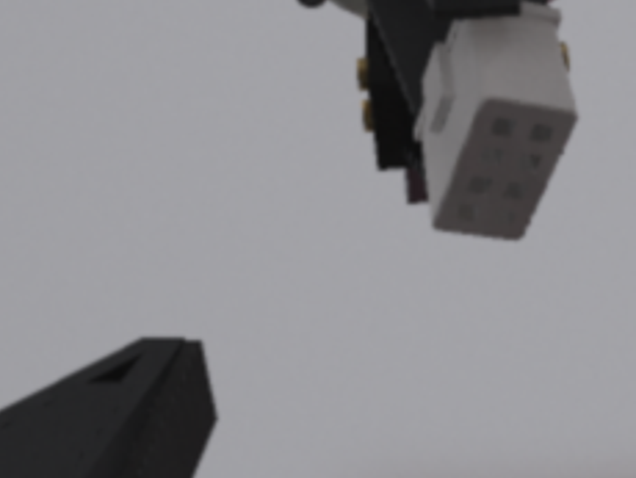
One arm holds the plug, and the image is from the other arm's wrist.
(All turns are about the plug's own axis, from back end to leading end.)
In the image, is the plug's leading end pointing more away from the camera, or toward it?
Toward

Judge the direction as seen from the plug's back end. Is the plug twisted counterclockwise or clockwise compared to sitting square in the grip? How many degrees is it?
19 degrees counterclockwise

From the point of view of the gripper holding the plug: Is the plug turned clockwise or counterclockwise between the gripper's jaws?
Counterclockwise
